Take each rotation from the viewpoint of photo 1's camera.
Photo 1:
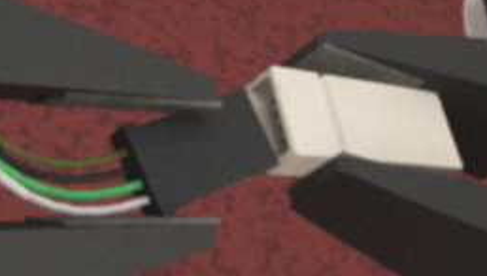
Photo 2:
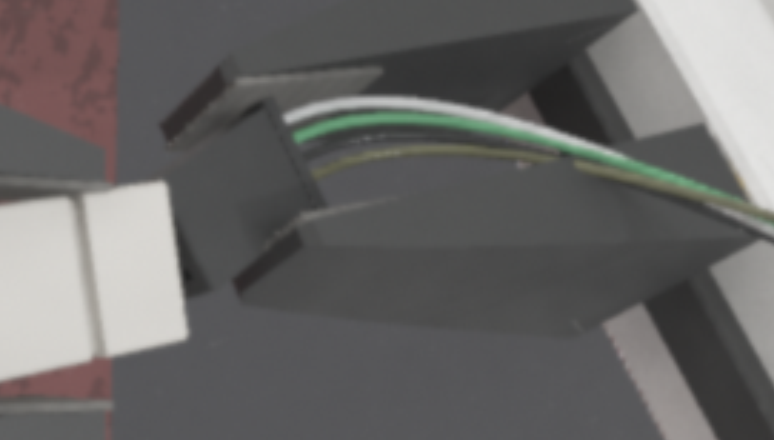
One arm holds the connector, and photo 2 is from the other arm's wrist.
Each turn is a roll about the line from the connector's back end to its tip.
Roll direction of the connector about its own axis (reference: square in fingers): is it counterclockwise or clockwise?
counterclockwise
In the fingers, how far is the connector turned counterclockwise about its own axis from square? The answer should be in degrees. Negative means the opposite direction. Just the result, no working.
16
